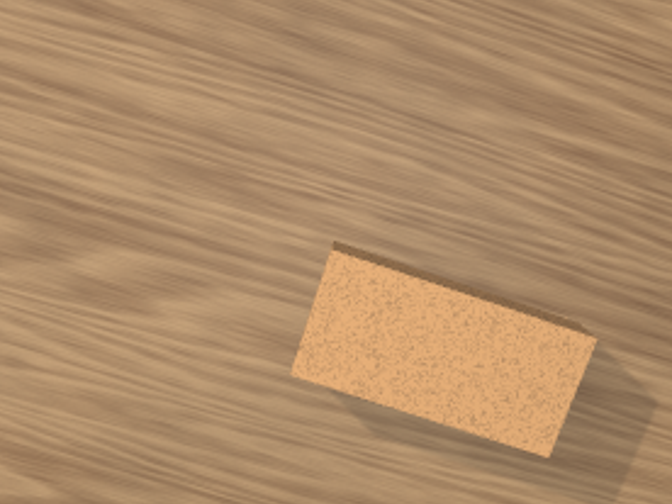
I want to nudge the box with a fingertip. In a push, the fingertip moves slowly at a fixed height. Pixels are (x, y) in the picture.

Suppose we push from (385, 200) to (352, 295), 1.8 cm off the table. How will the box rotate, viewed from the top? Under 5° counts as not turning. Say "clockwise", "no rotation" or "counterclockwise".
counterclockwise
